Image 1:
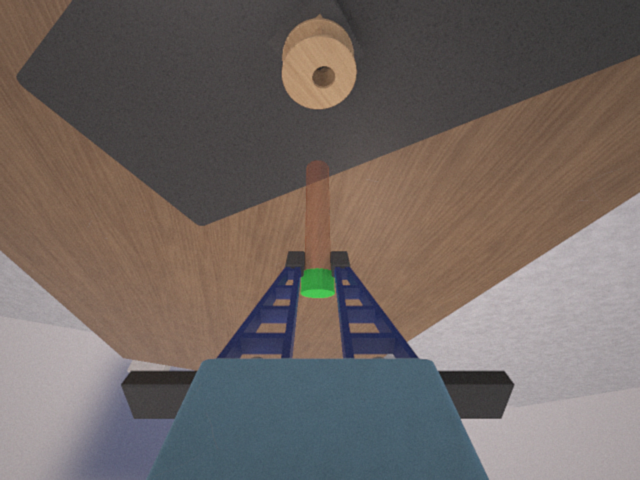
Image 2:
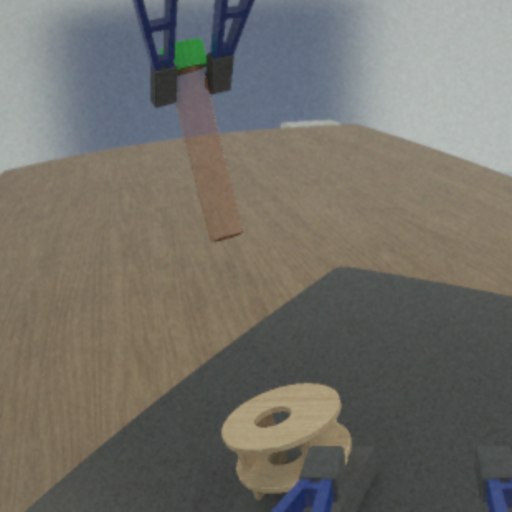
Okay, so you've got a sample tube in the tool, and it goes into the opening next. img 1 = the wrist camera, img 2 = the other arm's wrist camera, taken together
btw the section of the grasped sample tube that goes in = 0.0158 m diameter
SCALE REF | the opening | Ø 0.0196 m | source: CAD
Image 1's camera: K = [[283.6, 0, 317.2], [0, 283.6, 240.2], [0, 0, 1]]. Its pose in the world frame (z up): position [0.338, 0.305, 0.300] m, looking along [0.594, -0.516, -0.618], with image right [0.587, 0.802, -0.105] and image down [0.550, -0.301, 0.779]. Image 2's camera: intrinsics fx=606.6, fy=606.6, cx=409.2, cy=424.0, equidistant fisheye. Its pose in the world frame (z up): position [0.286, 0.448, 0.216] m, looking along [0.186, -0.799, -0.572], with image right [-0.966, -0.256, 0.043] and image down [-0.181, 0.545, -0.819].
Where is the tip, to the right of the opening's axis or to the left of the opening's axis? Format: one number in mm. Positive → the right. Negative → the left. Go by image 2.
+5.4
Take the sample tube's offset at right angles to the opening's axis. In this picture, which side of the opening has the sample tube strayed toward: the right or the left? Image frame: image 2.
It has strayed toward the right.
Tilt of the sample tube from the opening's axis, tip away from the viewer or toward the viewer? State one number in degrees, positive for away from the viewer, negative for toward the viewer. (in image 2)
-3
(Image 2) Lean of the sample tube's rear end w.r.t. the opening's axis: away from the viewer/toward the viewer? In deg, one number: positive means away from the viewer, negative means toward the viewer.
+3
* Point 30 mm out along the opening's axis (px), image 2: (254, 363)
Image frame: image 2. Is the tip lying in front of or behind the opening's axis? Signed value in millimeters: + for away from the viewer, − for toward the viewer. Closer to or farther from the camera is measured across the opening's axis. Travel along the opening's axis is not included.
+10.3
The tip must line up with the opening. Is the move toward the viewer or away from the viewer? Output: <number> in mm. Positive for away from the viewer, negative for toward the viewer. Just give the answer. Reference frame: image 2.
-10.3
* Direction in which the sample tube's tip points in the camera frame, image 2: [0.18, 0.87, 0.47]
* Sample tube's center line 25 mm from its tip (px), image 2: (213, 185)
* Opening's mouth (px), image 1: (323, 77)
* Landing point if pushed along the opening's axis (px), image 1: (313, 87)
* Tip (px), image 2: (227, 237)
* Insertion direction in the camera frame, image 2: [0.19, 0.84, 0.51]
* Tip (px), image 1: (317, 167)
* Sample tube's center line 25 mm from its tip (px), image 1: (317, 196)
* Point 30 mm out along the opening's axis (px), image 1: (325, 101)
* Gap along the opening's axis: 89.8 mm
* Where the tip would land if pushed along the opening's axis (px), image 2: (279, 404)
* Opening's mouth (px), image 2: (272, 416)
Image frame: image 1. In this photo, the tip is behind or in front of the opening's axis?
Behind
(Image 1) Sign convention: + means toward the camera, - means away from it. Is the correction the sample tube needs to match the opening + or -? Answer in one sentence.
The correction is +.
